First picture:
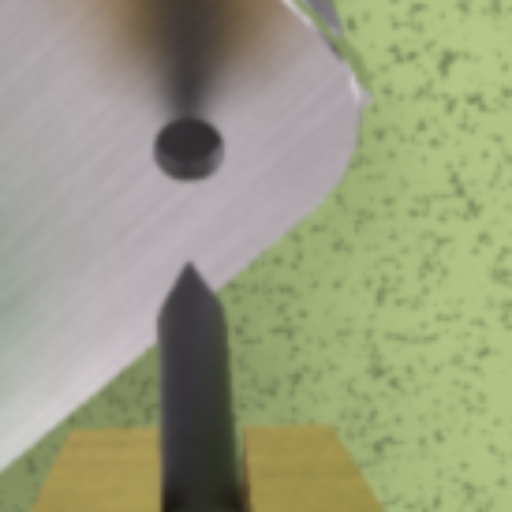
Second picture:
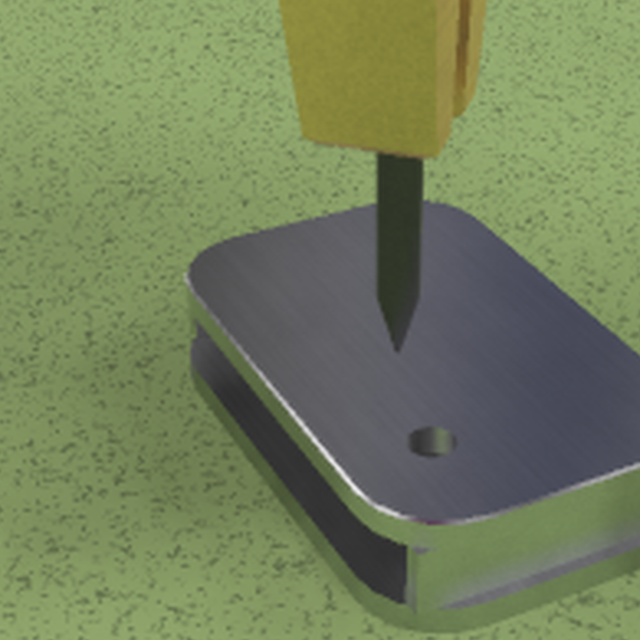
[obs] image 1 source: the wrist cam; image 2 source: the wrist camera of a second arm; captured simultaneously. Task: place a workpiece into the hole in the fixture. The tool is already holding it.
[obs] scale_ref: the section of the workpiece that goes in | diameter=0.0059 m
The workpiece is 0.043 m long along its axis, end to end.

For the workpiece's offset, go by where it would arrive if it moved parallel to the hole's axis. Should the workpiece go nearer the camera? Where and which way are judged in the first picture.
Yes
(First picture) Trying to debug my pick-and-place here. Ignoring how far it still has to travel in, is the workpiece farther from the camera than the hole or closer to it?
Farther
